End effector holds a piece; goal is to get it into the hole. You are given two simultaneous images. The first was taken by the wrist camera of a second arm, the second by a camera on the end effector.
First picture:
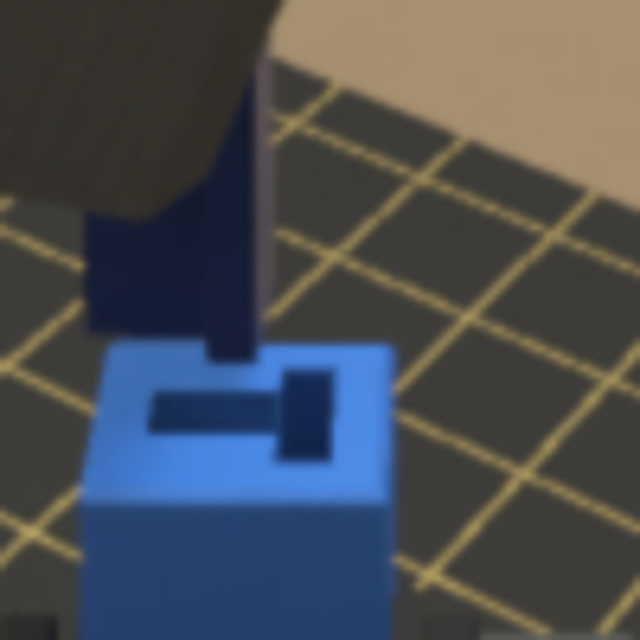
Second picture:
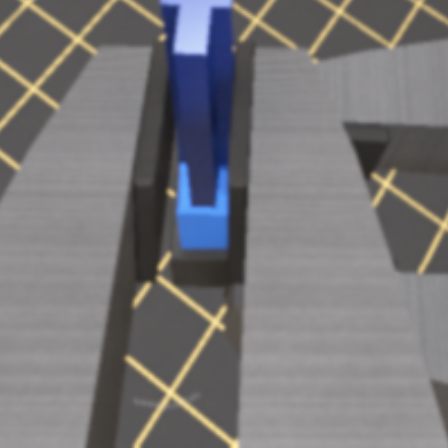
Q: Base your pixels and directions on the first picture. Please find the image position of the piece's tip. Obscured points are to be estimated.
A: [178, 319]

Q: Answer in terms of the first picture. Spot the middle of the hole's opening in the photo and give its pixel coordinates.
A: [242, 413]

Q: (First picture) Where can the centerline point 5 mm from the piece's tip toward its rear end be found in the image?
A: [176, 209]

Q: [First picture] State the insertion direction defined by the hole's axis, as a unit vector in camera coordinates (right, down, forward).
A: [-0.01, 0.96, 0.27]

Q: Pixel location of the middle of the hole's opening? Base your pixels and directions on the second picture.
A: [227, 164]

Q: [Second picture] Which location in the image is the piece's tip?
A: [206, 177]

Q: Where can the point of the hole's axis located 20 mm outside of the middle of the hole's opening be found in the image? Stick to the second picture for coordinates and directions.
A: [224, 97]

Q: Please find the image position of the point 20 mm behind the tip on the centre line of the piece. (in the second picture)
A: [201, 109]

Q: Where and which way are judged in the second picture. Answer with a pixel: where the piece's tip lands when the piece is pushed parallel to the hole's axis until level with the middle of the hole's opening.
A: [207, 186]

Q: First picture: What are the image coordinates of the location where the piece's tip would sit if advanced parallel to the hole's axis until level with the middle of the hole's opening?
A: [179, 382]

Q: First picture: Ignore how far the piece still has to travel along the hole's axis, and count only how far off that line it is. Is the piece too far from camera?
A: Yes

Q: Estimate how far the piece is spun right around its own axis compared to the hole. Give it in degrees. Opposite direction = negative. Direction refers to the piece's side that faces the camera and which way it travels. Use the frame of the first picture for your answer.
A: -2.6

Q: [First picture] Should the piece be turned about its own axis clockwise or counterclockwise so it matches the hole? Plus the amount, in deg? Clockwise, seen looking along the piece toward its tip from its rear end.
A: 2.6 degrees counterclockwise

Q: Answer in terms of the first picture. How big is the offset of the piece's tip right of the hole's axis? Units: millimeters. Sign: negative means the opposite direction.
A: -3

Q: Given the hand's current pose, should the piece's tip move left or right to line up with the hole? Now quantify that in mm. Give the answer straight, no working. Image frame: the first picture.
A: 3 mm right

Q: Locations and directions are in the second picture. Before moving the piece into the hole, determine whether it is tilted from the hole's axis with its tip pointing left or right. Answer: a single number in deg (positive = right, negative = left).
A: 0.0
